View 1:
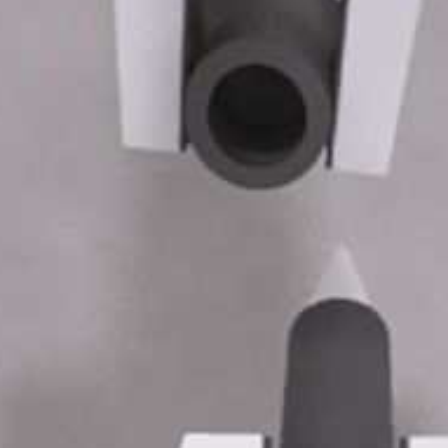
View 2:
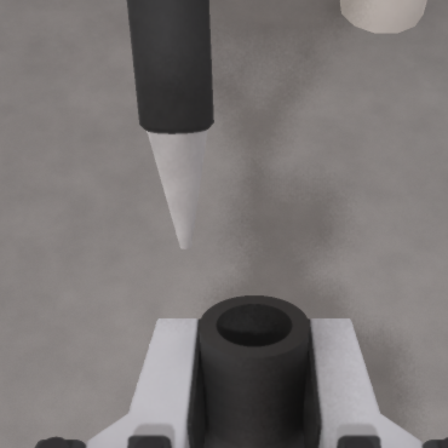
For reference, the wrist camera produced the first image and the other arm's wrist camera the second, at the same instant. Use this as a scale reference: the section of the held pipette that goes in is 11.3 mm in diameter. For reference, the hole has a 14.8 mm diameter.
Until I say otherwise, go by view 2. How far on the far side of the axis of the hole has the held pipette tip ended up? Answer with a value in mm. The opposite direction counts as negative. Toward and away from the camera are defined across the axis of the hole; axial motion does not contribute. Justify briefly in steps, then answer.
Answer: View 2: tip at (185, 247), hole at (254, 324)
View 1: tip at (340, 254), hole at (257, 117)
Let g be the gap along the axis, d the offset away from view 2's camera, and s the offset to the right in view 2
s ≈ -12.9 mm
In view 2 it looks 15.8 mm out along the axis: 0.83 g + 0.56 d + 0.04 s = 15.8
In view 1 it looks 15.3 mm out along the axis: 0.26 g + 0.94 d + 0.22 s = 15.3
Solving: g = 8.2 mm, d = 17.0 mm
=> 17.0
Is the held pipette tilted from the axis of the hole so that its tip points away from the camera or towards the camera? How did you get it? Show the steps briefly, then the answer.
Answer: If it were straight, the held pipette would be seen about 63° from end-on
It's seen about 71° from end-on
Its back end leans 71 - 63 = 8° away from the camera, so its tip points towards the camera
=> towards
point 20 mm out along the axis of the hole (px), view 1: (247, 158)
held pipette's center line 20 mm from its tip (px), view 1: (339, 327)
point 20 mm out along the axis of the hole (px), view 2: (254, 227)
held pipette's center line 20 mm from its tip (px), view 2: (178, 143)
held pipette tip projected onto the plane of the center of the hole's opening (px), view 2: (188, 281)
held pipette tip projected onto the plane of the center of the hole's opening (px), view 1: (341, 234)
